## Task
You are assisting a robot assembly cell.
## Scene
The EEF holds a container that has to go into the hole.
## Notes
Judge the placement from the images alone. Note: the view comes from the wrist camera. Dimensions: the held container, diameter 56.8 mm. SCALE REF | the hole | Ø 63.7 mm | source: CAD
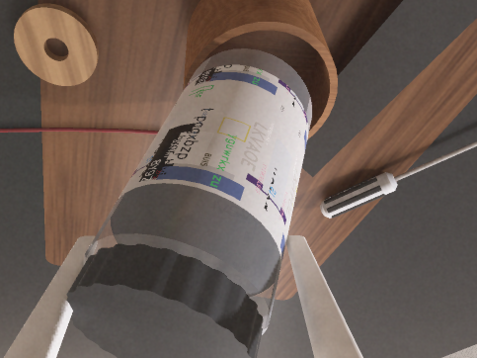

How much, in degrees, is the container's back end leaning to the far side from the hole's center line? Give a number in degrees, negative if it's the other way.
-4
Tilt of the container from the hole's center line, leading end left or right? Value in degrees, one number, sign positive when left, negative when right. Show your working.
Leading end at [247, 109]
50 mm back along its center line: [218, 183]
If it were straight, that would be at [256, 188]
The difference has a component of 36.8 px left
At about 2.71 px/mm, that's 36.8 / 2.71 = 13.6 mm
Its back end leans asin(13.6 / 50) = 16° that way, so its leading end points right
=> -16
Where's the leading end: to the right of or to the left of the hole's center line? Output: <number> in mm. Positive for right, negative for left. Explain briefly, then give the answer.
Leading end at [247, 109], hole at [258, 99]
Gap along the axis ≈ 7.5 mm
Pushed straight in, it lands at [246, 99]
Its miss has a component of 12.2 px left
Scale that way ≈ 2.2 px/mm
Offset = 12.2 / 2.2 = 5.5 mm
=> -5.5
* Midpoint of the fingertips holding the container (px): [191, 239]
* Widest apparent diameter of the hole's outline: 142 px
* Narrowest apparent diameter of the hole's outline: 121 px
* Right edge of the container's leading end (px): [307, 107]
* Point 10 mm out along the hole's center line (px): [260, 112]
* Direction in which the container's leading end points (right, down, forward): [0.29, -0.73, 0.62]
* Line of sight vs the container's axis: 35°
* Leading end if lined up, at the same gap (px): [260, 109]
